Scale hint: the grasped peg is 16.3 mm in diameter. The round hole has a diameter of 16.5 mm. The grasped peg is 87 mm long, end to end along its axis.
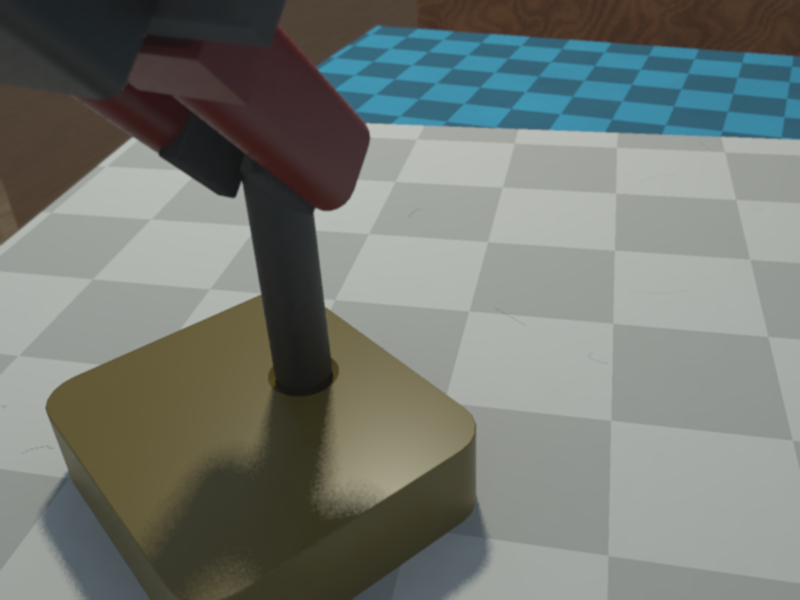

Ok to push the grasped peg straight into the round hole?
Yes. It's lined up and straight, so push it straight in.

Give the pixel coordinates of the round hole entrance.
[303, 373]

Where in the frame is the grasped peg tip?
[303, 369]

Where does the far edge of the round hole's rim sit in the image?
[301, 355]

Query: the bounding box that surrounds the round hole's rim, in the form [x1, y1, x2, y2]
[274, 355, 332, 392]

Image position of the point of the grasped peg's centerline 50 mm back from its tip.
[280, 211]

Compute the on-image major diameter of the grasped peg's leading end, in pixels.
58 px

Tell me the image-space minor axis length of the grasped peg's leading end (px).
36 px

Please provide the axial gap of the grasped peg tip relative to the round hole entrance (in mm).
1.4 mm

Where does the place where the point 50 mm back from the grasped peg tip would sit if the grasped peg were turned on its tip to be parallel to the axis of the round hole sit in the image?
[280, 211]

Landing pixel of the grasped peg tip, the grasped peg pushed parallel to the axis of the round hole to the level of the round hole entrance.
[303, 373]

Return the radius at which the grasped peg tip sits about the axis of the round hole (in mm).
0.1 mm
